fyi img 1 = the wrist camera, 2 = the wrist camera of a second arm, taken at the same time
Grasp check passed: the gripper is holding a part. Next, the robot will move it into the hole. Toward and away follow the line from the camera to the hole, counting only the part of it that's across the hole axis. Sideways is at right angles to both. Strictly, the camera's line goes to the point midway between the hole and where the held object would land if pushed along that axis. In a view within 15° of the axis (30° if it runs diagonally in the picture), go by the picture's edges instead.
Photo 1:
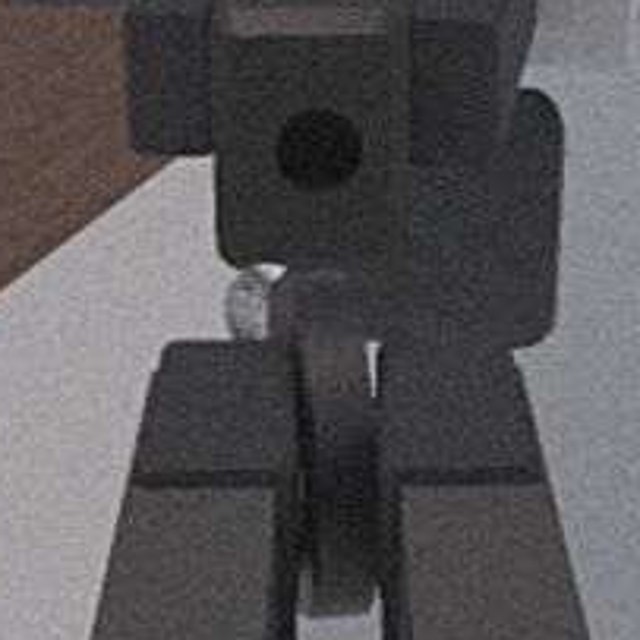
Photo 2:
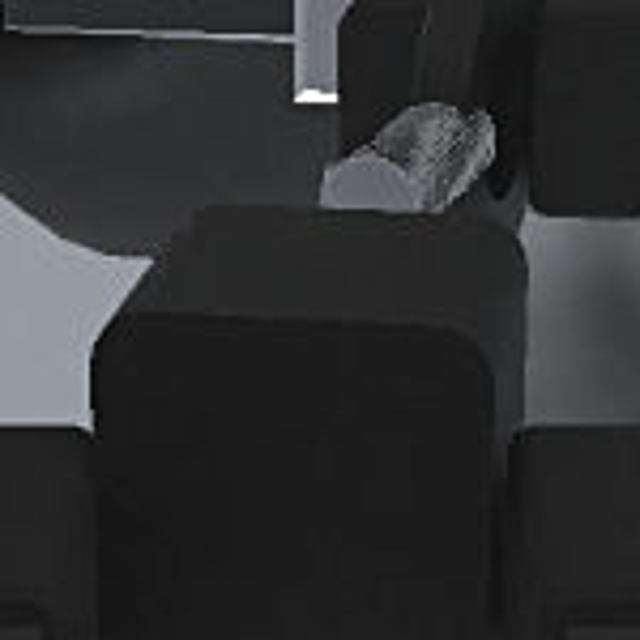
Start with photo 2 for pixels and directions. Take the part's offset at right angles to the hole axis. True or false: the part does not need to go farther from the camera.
False
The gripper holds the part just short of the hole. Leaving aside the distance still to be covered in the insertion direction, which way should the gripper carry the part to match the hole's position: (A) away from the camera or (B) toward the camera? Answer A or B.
A
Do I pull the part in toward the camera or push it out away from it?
Push it out away from the camera, 1 mm.
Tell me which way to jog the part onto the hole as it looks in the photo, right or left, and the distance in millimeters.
Right, 4 millimeters
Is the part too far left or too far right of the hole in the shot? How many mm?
Left, 4 mm
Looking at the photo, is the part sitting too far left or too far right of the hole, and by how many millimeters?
Too far left, 4 mm
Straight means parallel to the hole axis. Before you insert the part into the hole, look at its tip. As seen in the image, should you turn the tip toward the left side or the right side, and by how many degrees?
The right side, 9 degrees
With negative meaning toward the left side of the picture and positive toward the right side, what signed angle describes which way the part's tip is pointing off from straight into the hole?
-9°
